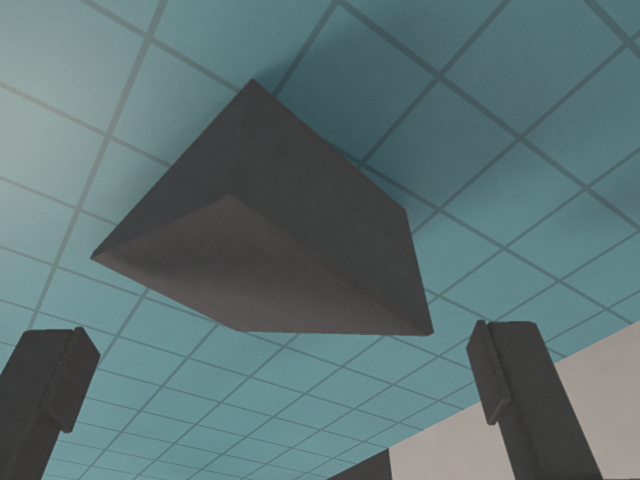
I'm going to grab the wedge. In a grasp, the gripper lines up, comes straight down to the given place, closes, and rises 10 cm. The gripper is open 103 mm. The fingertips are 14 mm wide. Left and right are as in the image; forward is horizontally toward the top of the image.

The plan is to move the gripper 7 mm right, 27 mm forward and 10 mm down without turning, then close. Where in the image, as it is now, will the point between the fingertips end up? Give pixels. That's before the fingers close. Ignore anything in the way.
(305, 241)

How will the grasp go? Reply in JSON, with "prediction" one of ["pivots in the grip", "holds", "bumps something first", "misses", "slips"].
{"prediction": "slips"}

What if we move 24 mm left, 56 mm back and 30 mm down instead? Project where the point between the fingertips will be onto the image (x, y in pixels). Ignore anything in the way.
(234, 352)
